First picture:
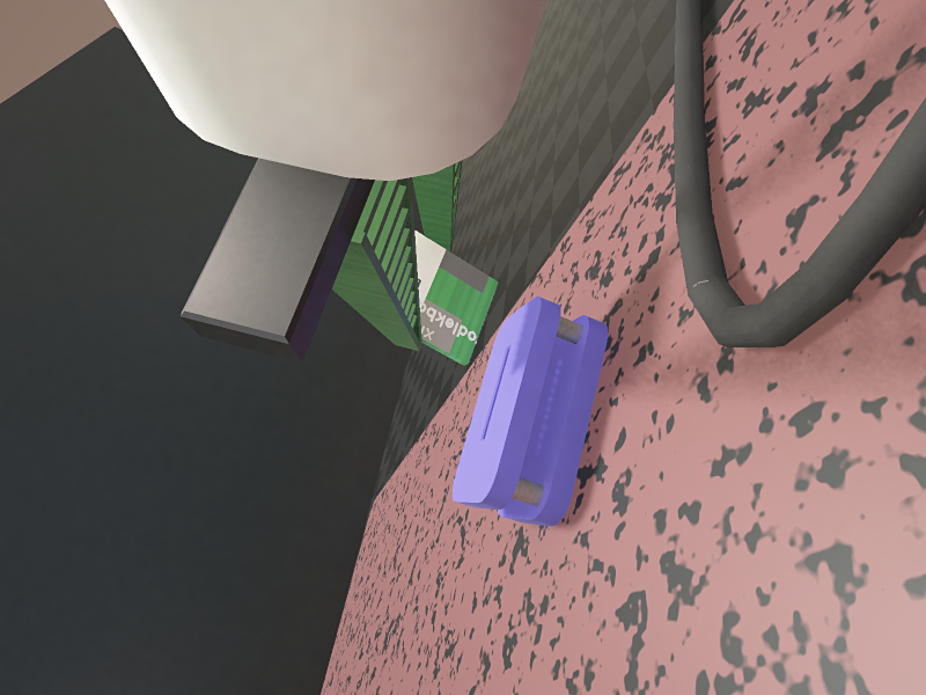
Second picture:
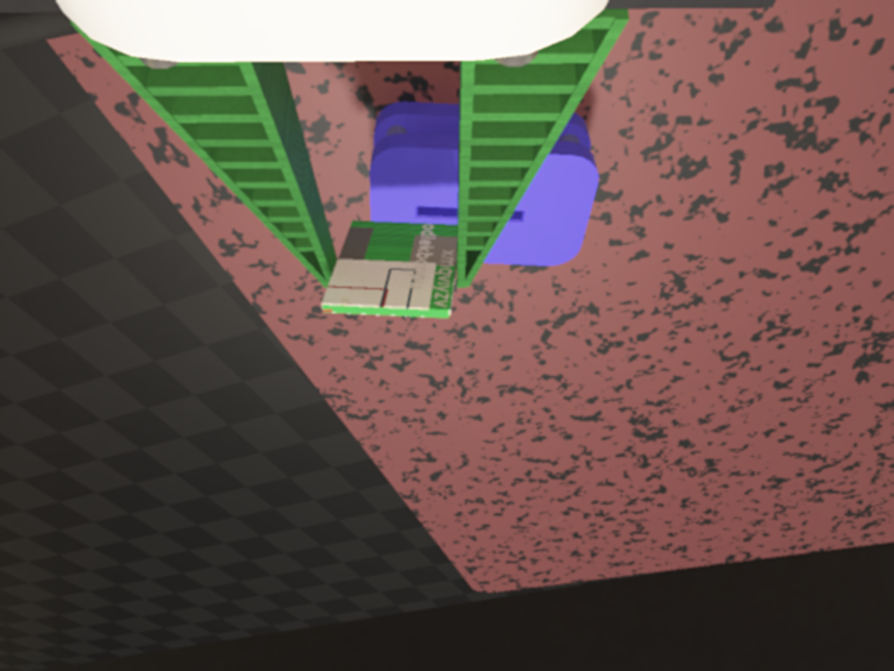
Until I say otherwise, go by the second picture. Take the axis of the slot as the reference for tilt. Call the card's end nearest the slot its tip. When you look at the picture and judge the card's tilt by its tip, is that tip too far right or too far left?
The tip is too far right.

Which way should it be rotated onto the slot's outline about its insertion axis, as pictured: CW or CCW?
CW

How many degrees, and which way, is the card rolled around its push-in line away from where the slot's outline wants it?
4° counterclockwise.

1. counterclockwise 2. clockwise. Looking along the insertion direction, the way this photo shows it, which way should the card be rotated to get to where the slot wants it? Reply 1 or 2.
2

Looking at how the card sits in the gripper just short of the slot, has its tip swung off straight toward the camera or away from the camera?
Its tip has swung 11° away from the camera.

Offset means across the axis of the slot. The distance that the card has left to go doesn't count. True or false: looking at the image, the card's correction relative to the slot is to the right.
True

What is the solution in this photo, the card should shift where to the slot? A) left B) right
B

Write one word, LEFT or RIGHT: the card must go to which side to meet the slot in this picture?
RIGHT

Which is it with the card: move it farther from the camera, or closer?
Move it farther from the camera, 4.0 mm.

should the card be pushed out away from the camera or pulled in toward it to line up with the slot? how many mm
pushed out away from the camera, 4.0 mm
